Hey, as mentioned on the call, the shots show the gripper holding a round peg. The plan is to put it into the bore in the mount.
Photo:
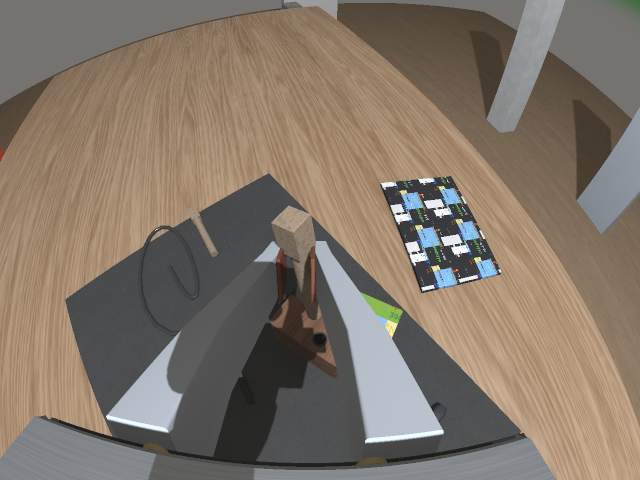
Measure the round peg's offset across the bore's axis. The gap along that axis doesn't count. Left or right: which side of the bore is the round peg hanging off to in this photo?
left

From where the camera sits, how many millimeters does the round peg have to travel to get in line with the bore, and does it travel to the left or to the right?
3.7 mm, to the right

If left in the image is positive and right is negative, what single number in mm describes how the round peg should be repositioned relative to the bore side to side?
-3.7 mm

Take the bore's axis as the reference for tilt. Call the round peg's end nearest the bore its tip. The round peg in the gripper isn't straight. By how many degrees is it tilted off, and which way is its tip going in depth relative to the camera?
9°, tip toward the camera

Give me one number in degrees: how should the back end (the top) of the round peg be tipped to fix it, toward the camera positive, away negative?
+9°

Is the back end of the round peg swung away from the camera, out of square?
Yes

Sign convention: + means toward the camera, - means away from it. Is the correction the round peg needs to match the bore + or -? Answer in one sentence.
The correction is -.

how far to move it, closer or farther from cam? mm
farther, 5.9 mm

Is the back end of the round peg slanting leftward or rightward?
It slants leftward.
